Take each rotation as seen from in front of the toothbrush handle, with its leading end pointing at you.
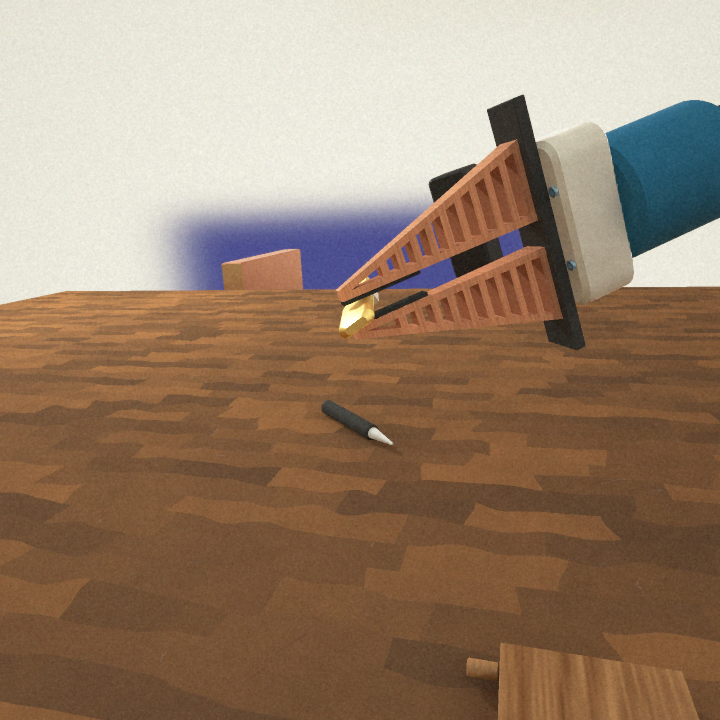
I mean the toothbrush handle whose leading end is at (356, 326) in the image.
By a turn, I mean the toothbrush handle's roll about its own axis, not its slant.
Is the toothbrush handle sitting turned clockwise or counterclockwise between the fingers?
Counterclockwise
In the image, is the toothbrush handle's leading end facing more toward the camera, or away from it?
Toward
